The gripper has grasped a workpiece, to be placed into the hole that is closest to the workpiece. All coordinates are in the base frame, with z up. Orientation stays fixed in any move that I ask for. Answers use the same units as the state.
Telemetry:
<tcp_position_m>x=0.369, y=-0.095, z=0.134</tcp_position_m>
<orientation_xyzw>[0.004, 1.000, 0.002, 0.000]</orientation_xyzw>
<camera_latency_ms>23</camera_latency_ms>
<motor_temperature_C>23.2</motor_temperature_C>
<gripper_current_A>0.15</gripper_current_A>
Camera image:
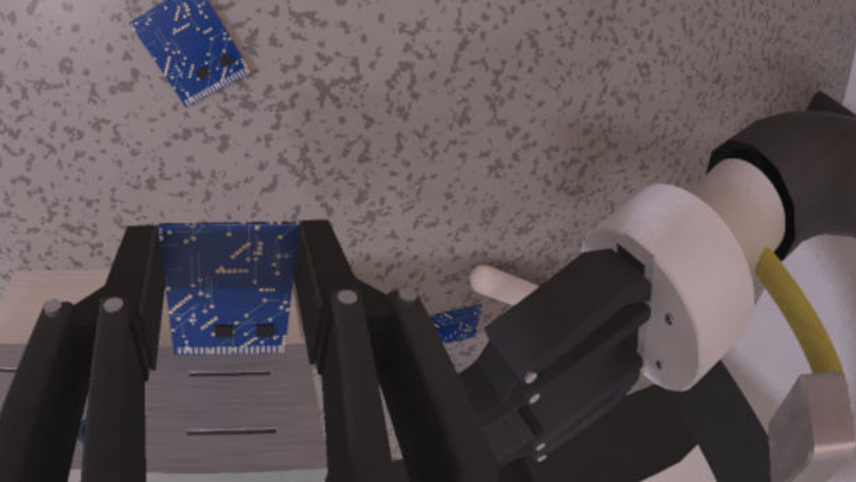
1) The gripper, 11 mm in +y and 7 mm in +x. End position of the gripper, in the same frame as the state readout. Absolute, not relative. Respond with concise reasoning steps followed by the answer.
Now at x=0.369, y=-0.095, z=0.134
Move by x=0.007, y=0.011, z=0.000
x: 0.369 + 0.007 = 0.376
y: -0.095 + 0.011 = -0.084
z: 0.134 + 0.000 = 0.134
Final answer: x=0.376, y=-0.084, z=0.134
